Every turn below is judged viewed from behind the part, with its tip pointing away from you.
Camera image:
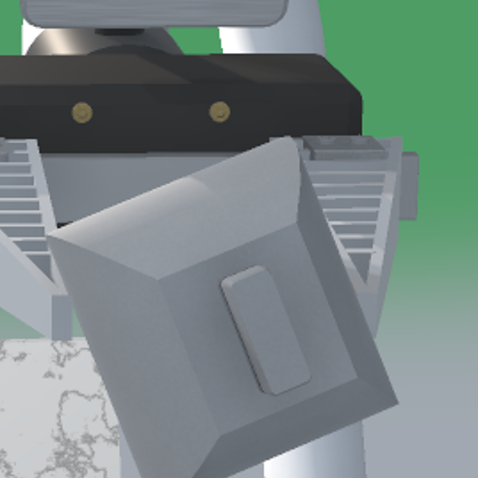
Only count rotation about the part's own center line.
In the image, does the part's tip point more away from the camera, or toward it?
toward

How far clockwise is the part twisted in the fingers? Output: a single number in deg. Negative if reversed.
22
